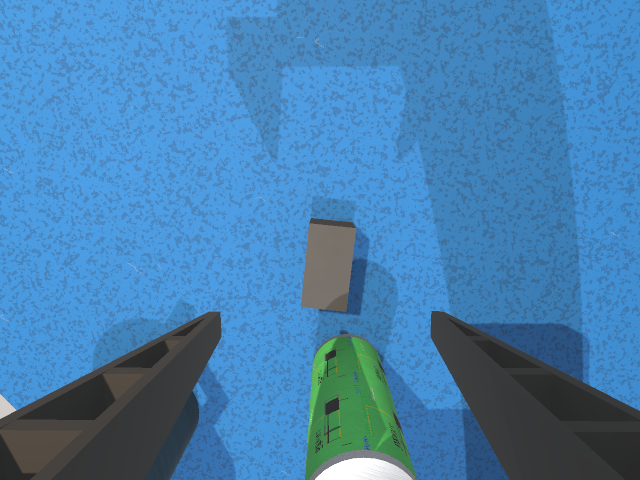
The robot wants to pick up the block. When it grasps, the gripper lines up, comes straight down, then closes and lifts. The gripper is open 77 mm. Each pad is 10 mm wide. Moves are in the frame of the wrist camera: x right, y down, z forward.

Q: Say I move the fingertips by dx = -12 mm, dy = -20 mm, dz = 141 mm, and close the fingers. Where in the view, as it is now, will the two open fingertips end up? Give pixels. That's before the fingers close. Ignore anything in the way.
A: (253, 254) and (359, 254)

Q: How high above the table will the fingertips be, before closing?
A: 5 mm

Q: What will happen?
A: It's held firmly, and lifts cleanly.
